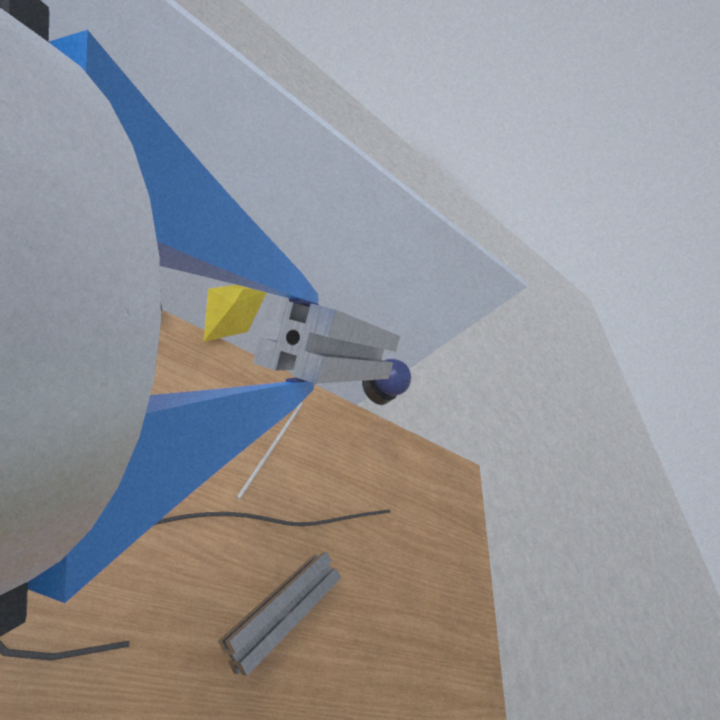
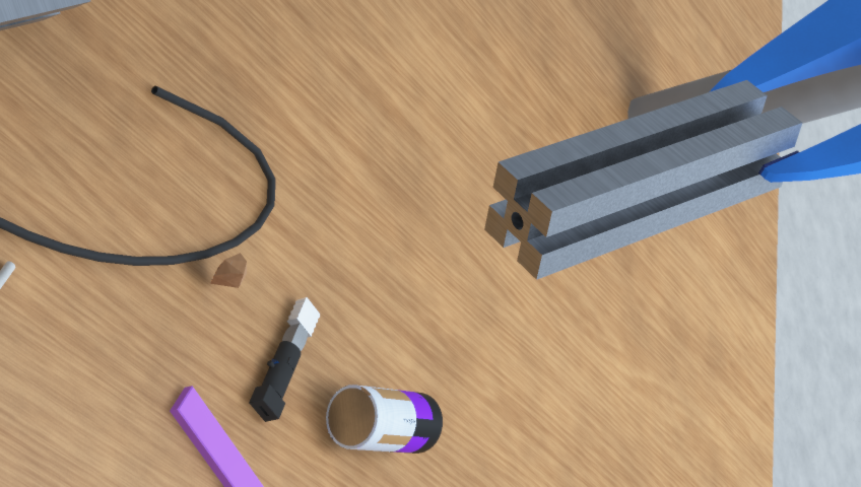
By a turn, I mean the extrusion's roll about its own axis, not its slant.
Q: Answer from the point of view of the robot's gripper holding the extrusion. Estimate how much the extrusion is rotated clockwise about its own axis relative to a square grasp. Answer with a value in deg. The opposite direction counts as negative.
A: 12.2
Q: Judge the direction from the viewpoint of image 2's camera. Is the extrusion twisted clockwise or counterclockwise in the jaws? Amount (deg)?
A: Counterclockwise, 12.2 degrees
